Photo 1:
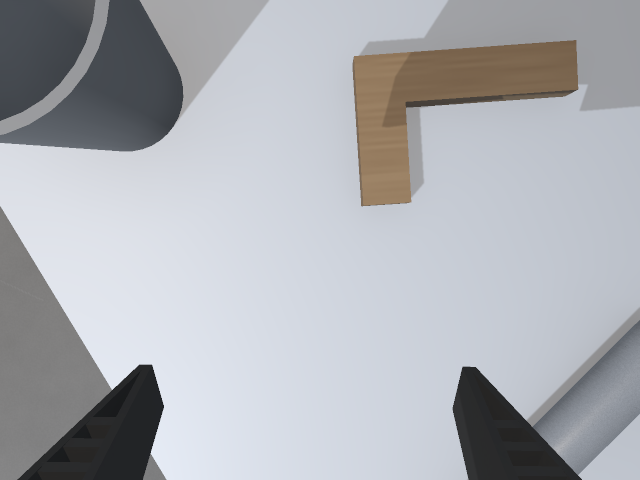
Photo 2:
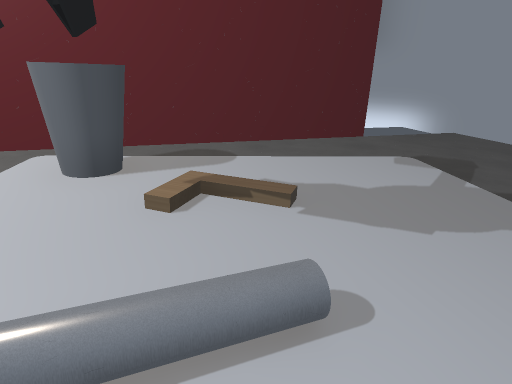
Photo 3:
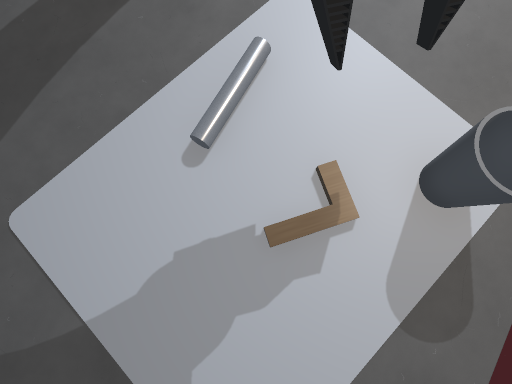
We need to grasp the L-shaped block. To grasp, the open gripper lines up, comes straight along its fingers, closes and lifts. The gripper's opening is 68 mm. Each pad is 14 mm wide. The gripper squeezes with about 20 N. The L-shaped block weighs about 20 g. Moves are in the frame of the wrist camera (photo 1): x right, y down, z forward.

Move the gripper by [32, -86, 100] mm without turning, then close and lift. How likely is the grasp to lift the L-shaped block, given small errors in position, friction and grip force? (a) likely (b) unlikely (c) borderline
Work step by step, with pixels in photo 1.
Open fingertips: [308, 123] and [460, 123]
Their height above the table: 7 mm
Way in: clear.
The fingers overlap it by 9 mm from their tips.
Width at the pads: 22 mm
Once gripped, the pads press on it head-on.
Weight: about 20 g
Center of mass: [437, 101]
The pads can hold that.
Answer: a
